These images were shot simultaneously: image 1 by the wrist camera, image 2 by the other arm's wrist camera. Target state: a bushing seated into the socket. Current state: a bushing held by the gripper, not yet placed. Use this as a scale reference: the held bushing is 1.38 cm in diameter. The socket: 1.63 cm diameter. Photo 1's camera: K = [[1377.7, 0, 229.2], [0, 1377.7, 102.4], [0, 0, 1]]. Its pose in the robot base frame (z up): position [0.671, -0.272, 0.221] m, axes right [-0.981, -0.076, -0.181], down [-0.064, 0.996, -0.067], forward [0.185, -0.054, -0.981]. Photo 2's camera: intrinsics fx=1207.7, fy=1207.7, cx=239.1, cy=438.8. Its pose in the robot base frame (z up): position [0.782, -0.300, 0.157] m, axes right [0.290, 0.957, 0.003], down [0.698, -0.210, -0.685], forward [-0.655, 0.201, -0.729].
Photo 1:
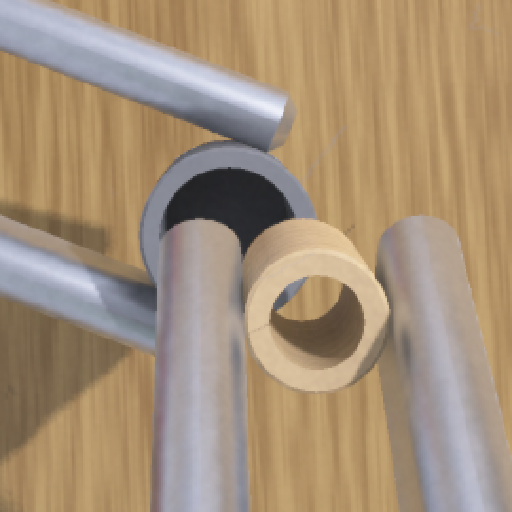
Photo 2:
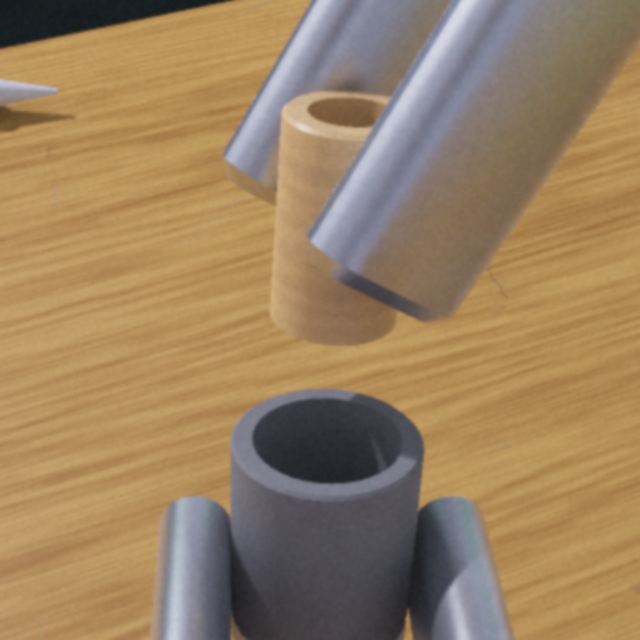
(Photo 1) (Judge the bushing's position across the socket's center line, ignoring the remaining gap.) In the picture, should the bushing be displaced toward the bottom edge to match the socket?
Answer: No
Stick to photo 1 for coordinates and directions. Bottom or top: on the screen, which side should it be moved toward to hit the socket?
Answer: top
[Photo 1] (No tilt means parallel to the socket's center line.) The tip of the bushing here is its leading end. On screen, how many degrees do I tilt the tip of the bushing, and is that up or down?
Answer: 2.3°, down
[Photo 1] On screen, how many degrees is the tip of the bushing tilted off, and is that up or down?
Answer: 2.3°, up
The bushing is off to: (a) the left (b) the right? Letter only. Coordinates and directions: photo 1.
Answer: b
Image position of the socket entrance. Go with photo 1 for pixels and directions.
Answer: (228, 236)
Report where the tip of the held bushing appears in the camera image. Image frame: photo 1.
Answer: (302, 280)
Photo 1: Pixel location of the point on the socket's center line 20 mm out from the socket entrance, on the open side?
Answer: (231, 255)
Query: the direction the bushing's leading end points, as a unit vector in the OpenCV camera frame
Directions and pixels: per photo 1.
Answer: [-0.01, -0.04, 1.00]
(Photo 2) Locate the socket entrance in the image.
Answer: (327, 438)
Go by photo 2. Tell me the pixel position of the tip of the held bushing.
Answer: (333, 314)
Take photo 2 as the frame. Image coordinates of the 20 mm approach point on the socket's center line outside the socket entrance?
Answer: (335, 272)
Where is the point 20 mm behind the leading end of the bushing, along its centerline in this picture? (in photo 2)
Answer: (349, 137)
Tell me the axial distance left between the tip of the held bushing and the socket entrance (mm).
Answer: 10.4 mm
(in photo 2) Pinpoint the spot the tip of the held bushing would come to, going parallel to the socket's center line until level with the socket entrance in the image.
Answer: (329, 394)
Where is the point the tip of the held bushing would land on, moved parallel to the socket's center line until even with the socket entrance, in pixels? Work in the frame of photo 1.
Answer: (296, 269)
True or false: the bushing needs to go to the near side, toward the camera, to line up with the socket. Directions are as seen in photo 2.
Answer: True
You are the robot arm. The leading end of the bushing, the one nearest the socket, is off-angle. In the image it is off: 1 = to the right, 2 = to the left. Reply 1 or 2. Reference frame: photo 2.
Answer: 2
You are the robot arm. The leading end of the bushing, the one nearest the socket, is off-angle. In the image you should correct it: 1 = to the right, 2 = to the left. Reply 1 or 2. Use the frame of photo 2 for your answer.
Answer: 1
